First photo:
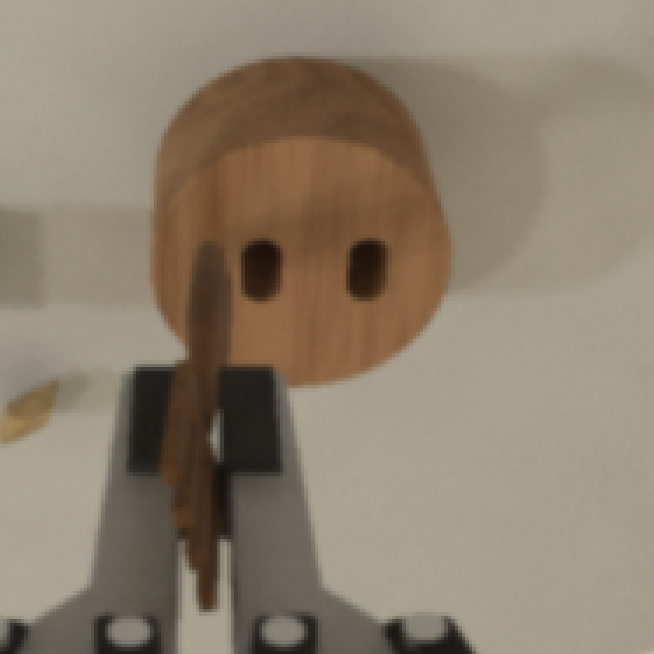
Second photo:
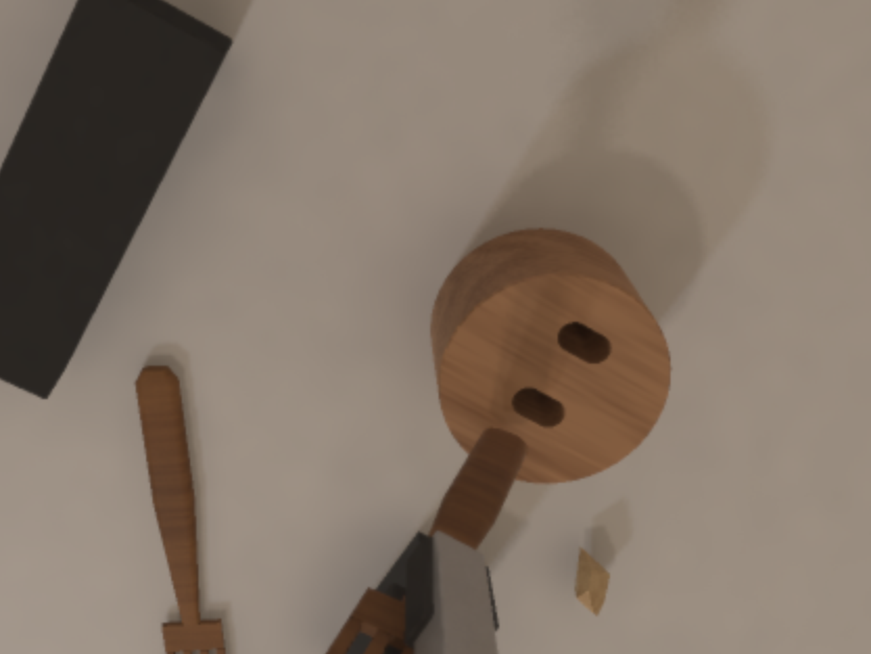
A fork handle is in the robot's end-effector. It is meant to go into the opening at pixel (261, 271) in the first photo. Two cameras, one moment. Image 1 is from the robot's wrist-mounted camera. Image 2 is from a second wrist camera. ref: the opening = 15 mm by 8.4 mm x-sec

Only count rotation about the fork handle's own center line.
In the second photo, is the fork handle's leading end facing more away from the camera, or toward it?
away
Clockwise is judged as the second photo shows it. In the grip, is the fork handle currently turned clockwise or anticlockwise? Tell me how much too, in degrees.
anticlockwise, 14°
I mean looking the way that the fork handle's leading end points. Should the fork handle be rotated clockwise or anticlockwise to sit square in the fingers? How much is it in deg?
clockwise, 14°
